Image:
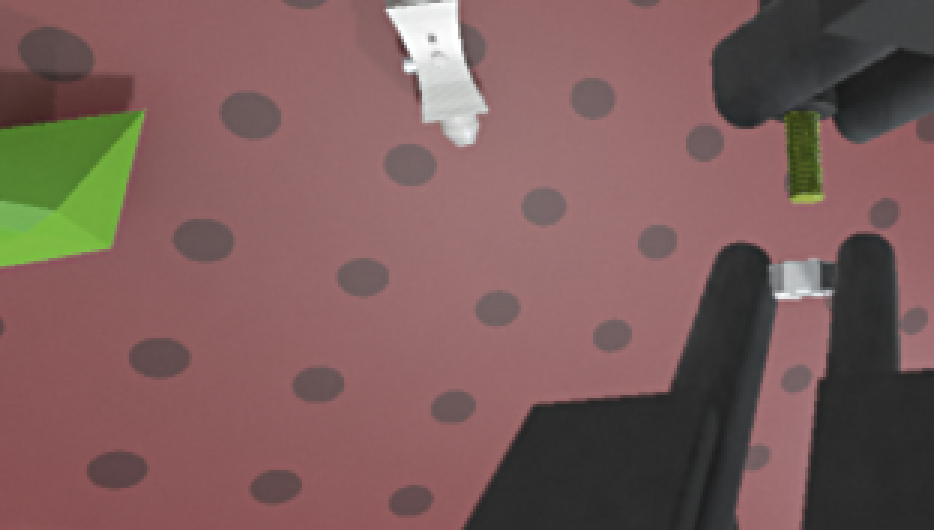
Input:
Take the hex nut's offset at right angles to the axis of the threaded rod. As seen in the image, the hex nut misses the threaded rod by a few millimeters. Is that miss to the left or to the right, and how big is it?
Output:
To the left, 1.3 mm
